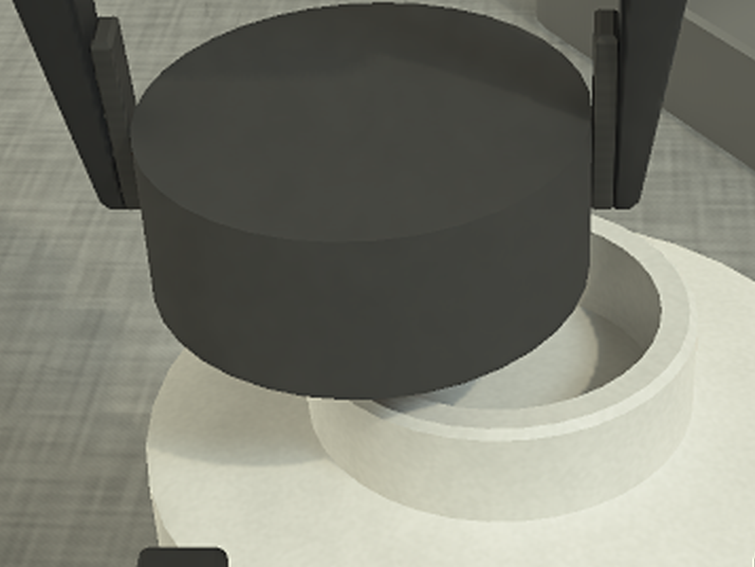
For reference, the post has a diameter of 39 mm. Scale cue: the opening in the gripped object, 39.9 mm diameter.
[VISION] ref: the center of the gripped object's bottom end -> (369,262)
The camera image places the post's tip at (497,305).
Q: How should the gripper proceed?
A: Move the gripped object 12.4 mm right and 1.0 mm toward the camera. Then push it straight on.

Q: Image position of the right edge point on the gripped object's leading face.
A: (588,253)

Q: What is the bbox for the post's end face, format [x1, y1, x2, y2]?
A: [309, 201, 689, 428]

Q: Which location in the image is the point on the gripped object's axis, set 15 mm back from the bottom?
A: (360,132)

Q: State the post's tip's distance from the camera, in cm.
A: 18.9 cm

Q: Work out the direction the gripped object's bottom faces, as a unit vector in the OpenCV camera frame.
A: [0.07, 0.81, 0.58]

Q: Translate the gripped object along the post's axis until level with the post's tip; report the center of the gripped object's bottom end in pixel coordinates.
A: (372,304)

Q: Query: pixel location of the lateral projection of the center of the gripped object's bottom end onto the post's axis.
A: (496,263)
